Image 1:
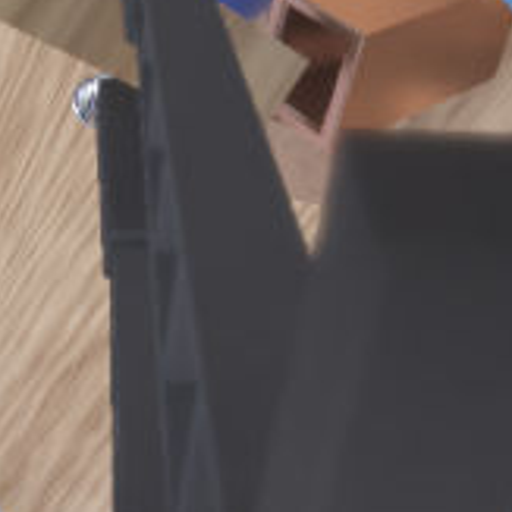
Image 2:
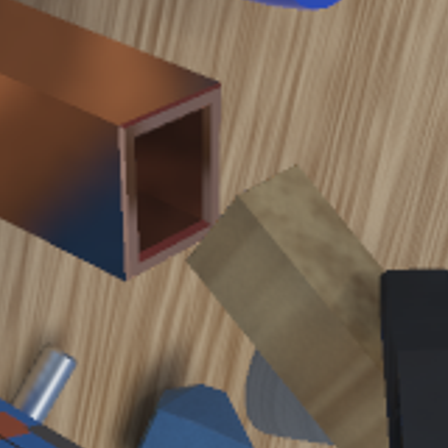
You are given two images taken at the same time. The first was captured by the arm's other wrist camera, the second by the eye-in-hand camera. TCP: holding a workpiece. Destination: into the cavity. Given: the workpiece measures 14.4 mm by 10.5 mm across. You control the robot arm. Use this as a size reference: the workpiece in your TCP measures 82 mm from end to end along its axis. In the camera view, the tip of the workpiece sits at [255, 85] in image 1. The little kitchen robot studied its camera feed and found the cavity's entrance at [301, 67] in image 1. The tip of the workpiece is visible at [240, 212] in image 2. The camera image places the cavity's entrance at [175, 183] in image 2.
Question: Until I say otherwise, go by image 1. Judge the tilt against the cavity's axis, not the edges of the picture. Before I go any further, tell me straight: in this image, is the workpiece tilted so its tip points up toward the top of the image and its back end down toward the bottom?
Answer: No
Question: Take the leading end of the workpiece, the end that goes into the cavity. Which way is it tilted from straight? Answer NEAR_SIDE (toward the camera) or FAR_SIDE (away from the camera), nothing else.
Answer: FAR_SIDE
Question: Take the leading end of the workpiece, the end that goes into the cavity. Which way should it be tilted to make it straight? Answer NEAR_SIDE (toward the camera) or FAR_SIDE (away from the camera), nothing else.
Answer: NEAR_SIDE
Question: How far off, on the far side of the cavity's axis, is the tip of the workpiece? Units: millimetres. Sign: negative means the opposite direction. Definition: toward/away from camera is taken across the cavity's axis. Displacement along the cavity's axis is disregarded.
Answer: 0.1
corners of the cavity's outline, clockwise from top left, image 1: [285, 5], [344, 43], [318, 129], [262, 90]
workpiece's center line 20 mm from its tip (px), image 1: [189, 47]
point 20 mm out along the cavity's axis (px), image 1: [209, 102]
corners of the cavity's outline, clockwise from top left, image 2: [139, 141], [207, 110], [207, 221], [143, 255]
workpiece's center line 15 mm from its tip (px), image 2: [320, 310]
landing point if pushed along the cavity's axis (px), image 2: [175, 183]
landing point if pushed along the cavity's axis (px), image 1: [301, 67]
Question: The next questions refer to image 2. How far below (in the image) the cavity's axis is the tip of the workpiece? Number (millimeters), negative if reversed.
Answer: 0.0
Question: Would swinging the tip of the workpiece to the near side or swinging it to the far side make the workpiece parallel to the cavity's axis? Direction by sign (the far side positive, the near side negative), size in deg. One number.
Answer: 22
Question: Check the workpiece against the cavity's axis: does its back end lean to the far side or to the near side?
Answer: far side
